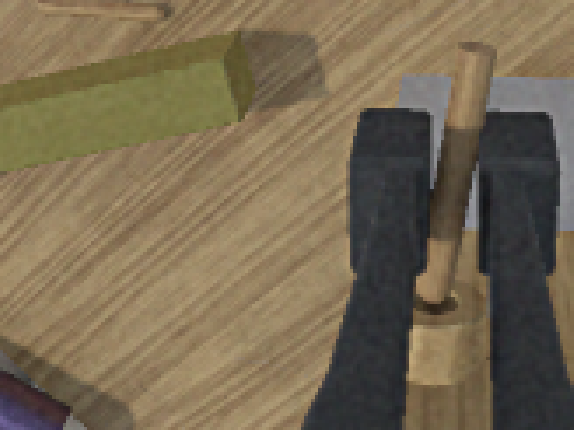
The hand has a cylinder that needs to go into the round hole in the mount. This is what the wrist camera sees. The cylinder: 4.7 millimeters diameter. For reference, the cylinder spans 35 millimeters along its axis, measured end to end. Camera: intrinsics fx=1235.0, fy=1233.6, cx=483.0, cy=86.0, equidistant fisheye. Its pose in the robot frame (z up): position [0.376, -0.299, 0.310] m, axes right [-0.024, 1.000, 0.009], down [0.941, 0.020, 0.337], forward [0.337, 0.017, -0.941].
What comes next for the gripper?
Swing the cylinder's tail end 8 degrees left, pivoting on its leading end. Move the cylinder 6 mm away from the camera. Then guide it straight in.
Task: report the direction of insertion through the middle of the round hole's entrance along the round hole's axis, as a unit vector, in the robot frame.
[1.00, 0.00, 0.00]
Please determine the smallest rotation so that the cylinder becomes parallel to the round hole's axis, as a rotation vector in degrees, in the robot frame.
[0, 0, 8]
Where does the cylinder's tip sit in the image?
[432, 299]
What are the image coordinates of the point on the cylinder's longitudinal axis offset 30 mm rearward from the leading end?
[471, 85]
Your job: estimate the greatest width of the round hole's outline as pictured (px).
45 px
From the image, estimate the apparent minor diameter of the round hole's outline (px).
22 px
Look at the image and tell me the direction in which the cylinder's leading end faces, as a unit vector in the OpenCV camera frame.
[-0.17, 0.93, 0.33]
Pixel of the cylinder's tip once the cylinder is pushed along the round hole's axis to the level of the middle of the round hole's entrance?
[432, 322]
